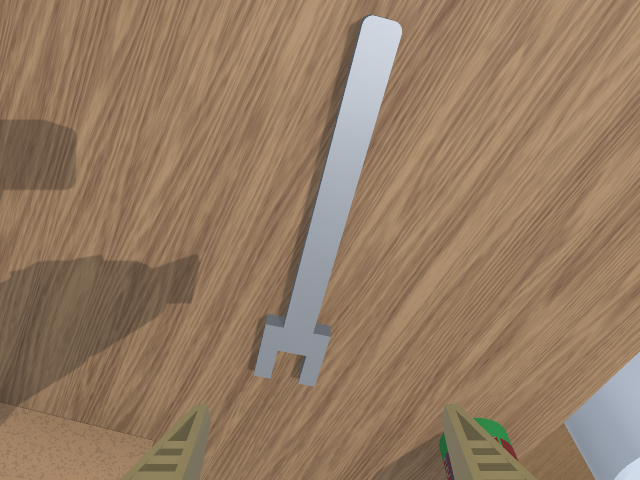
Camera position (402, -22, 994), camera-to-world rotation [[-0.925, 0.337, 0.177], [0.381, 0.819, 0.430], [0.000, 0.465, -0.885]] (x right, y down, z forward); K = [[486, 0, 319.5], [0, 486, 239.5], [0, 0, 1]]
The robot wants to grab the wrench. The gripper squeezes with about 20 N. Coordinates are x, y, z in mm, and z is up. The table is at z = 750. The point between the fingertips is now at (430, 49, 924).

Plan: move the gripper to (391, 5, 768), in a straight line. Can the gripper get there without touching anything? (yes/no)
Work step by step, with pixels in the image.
Path of the gripper's tip: (326, 413) to (367, 38)
Height above the table: 174 mm to 18 mm
Nothing is in the way.
Answer: yes

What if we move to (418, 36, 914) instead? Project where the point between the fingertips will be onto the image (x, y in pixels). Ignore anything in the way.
(355, 313)

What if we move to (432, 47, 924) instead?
(310, 407)
